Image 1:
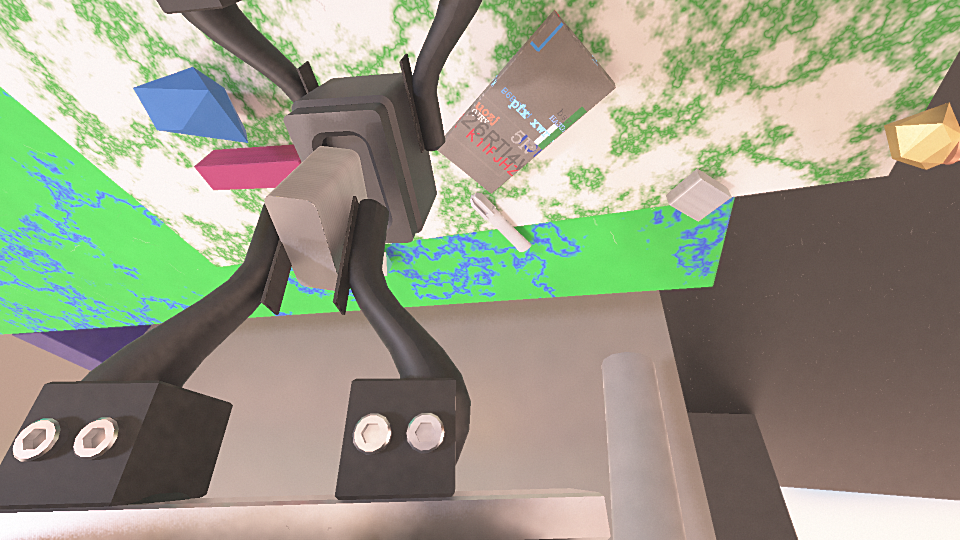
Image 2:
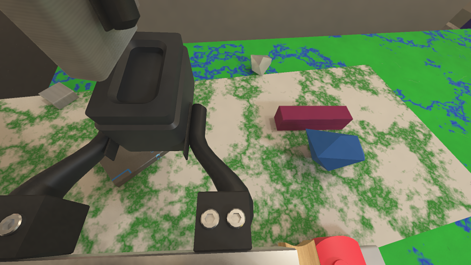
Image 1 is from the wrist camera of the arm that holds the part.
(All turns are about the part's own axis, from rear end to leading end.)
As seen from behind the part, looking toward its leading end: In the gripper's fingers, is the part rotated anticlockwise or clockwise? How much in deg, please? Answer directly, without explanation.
0°

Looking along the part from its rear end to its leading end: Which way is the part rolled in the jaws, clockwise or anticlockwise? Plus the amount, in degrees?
0°
